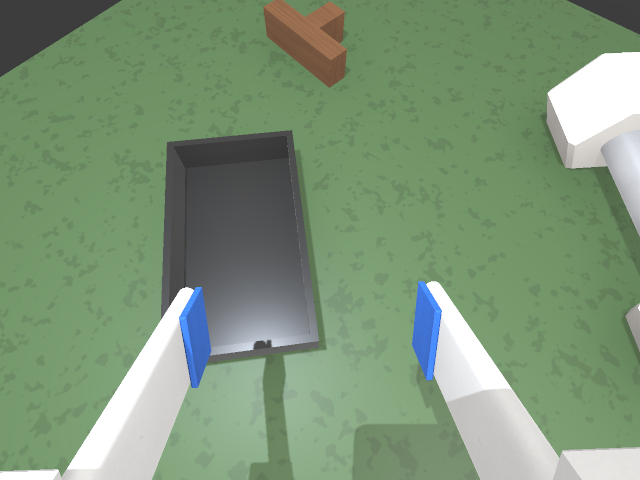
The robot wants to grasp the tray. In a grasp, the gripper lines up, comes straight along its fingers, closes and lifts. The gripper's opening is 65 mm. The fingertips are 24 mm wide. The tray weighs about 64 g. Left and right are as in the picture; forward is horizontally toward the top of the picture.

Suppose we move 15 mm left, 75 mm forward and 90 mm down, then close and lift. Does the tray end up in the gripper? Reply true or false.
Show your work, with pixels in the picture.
Open fingertips: [236, 224] and [341, 222]
Their height above the table: 13 mm
Way in: clear.
The fingers overlap it by 30 mm from their tips.
Width at the pads: 5 mm
Once gripped, the pads press on it head-on.
Weight: about 64 g
Center of mass: [240, 242]
The pads can hold that.
Answer: true

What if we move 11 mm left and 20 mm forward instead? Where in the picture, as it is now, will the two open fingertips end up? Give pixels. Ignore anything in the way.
[179, 259] and [374, 254]

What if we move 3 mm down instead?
[210, 321] and [411, 316]

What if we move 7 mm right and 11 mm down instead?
[237, 326] and [427, 320]

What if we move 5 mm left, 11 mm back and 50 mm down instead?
[223, 368] and [376, 363]

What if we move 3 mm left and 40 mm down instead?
[226, 338] and [383, 334]

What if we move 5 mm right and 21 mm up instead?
[206, 304] and [454, 297]

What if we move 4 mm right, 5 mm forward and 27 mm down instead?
[237, 320] and [406, 316]

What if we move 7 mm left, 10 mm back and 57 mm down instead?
[223, 368] and [370, 363]
